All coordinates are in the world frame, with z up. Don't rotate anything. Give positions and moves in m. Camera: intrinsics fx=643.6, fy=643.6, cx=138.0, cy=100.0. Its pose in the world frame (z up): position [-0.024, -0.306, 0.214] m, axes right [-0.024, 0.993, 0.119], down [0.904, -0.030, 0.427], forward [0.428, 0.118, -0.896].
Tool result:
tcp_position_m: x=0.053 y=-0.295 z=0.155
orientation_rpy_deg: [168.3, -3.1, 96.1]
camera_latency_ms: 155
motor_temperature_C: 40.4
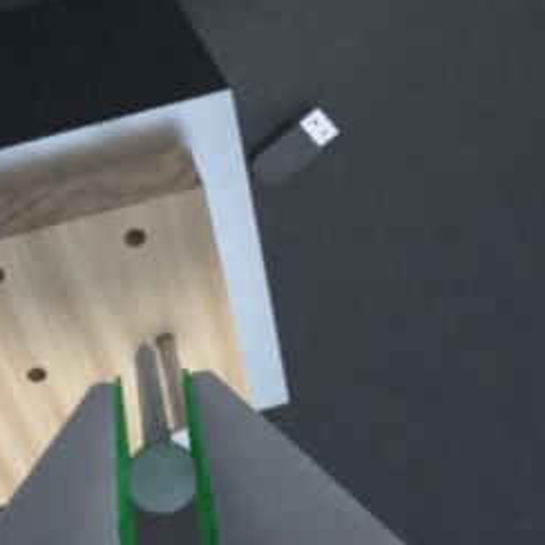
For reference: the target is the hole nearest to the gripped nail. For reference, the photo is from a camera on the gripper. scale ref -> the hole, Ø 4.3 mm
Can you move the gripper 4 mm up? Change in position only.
x=0.000 y=0.000 z=0.004
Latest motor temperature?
40.4 C
